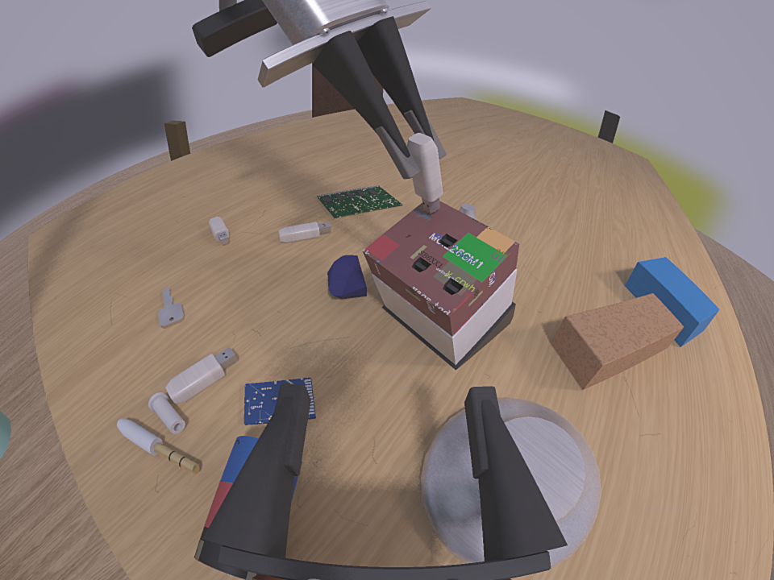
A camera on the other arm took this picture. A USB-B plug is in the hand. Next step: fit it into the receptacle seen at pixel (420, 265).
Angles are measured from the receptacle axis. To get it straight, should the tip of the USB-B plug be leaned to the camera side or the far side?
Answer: Lean it 2° to the camera side.
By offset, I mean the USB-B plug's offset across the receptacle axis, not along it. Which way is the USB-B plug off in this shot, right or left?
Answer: It's off to the right.
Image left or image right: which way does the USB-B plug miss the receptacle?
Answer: Image right
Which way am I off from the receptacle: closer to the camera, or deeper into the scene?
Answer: Deeper into the scene.
